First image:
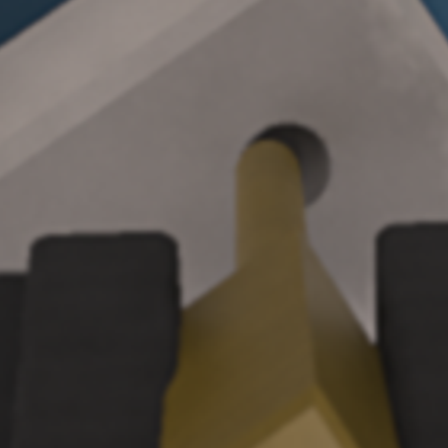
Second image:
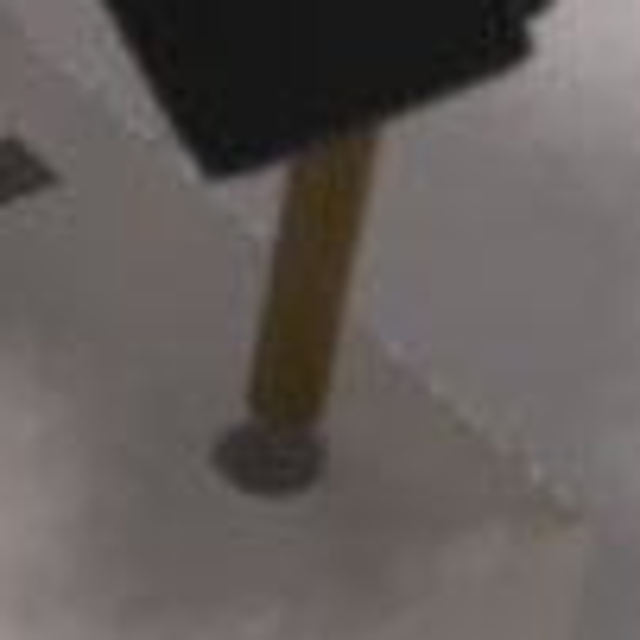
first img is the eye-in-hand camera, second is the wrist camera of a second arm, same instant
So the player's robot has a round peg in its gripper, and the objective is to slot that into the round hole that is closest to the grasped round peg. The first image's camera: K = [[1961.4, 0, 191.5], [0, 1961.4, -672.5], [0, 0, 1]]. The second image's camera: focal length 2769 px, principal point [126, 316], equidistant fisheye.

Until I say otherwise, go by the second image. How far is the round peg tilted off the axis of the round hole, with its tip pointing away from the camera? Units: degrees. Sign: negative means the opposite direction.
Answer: -3
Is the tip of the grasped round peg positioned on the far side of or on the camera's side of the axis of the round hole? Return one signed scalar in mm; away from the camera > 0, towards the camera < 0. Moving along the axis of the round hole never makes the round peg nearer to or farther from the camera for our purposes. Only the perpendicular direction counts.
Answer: +1.5
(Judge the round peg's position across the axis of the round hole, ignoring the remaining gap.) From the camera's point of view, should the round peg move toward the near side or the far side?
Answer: Toward the near side.
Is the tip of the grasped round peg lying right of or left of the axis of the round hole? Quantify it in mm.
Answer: Right, 0.5 mm
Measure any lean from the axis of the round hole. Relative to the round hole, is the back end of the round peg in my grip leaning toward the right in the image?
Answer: Yes
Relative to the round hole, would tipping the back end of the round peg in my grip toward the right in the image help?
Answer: No
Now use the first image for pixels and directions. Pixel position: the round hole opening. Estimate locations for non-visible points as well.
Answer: [287, 169]
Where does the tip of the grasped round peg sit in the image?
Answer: [267, 173]
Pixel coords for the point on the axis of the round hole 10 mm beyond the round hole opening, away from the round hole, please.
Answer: [299, 236]
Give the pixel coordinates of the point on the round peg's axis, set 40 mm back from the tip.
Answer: [283, 416]
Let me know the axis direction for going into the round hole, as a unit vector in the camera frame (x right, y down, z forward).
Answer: [-0.02, 0.02, 1.00]
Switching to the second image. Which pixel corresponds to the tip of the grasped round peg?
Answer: [283, 408]
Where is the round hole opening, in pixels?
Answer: [272, 454]
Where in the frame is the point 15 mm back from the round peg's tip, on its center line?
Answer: [330, 172]
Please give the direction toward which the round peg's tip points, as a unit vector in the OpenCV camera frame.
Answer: [-0.12, 0.80, 0.59]
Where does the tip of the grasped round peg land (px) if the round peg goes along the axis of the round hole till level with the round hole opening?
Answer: [282, 435]
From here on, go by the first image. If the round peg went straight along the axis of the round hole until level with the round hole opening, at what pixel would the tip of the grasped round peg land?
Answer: [265, 161]
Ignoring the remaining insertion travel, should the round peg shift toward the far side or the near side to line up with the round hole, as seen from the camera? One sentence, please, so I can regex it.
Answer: It should shift toward the far side.
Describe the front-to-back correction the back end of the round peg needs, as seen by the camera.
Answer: Leaning away from the camera
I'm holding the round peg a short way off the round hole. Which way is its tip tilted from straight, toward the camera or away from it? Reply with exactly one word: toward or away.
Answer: away
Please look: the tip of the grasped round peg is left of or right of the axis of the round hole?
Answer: Left
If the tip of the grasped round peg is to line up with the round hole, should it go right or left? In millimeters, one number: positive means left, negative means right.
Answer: -1.4
